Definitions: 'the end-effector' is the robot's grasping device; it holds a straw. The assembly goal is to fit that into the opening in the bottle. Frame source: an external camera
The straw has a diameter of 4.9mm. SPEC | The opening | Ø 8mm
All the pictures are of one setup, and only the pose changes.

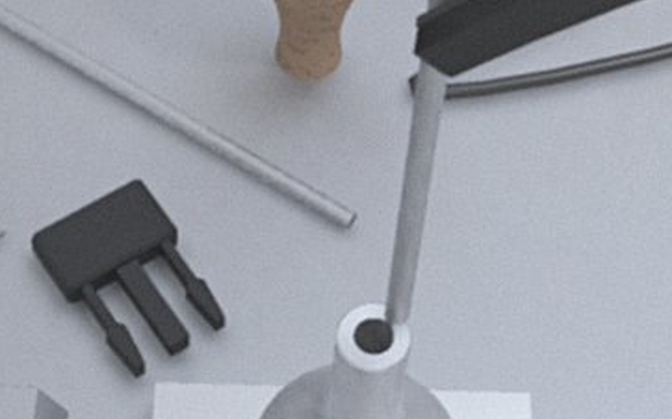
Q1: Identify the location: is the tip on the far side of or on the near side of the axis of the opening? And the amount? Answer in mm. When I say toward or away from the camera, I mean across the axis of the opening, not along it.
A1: Far side, 5.3 mm

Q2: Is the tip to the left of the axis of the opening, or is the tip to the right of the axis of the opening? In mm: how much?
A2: Right, 3.7 mm

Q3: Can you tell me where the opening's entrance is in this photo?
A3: (373, 336)

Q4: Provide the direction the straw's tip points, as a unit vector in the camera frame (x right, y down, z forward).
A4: [-0.08, 0.68, 0.73]

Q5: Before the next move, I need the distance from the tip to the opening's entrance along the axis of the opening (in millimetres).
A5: 0.3 mm

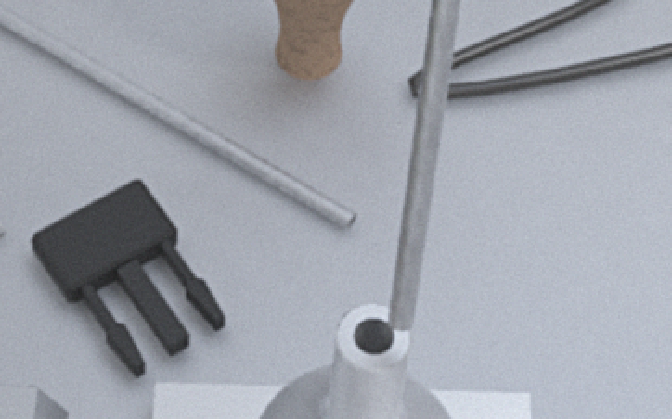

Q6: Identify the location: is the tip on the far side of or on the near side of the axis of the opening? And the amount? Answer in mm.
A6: Near side, 1.1 mm

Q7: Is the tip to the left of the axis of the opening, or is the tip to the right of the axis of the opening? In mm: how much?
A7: Right, 4.6 mm

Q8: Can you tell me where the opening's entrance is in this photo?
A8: (373, 336)

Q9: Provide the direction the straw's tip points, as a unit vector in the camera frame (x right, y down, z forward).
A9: [-0.11, 0.83, 0.54]

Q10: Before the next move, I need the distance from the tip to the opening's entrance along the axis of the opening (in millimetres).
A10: 9.0 mm
